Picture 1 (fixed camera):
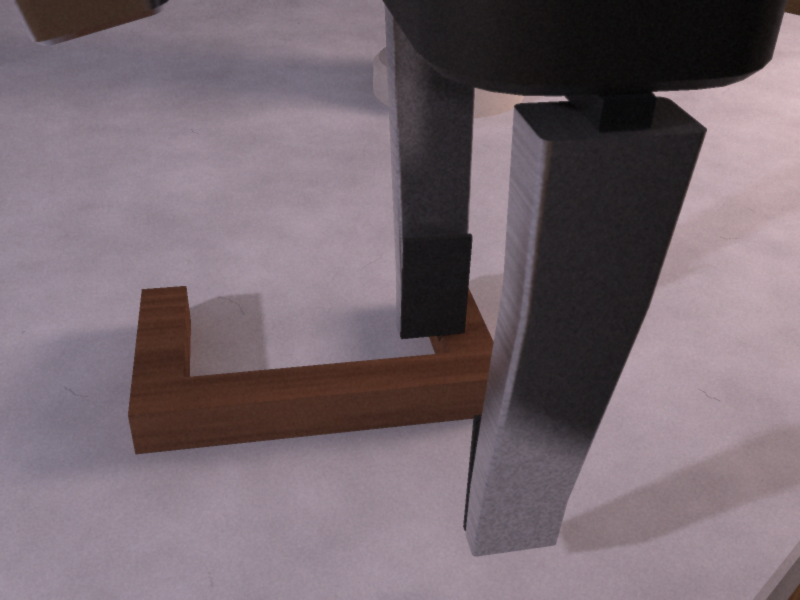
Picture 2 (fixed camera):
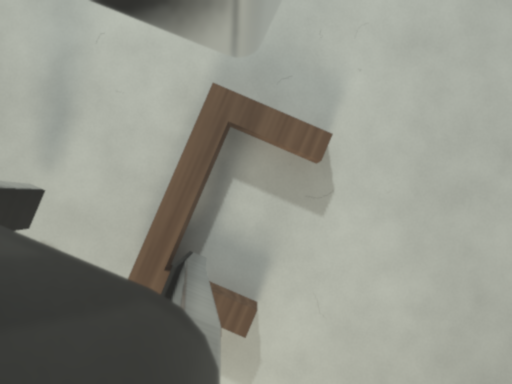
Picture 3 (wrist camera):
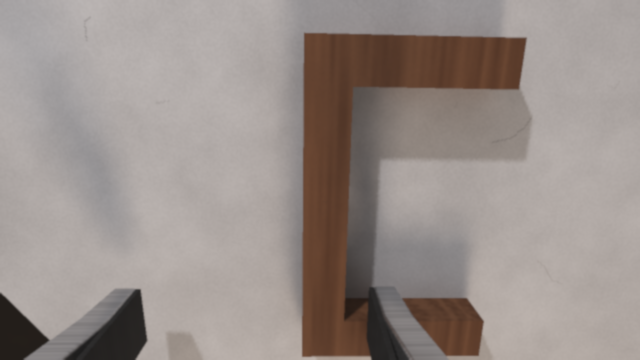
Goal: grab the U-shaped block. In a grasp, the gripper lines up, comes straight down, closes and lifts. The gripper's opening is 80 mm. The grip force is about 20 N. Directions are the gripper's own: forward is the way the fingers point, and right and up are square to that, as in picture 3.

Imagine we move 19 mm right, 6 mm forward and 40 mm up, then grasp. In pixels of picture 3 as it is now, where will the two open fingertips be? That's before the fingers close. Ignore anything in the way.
[195, 204] and [423, 204]

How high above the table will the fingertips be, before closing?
9 mm

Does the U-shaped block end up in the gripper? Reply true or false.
true

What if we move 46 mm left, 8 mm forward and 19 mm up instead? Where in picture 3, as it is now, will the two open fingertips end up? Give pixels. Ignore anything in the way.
[21, 256] and [242, 255]

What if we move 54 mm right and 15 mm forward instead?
[296, 291] and [493, 289]

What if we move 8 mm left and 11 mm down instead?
[127, 341] and [345, 338]
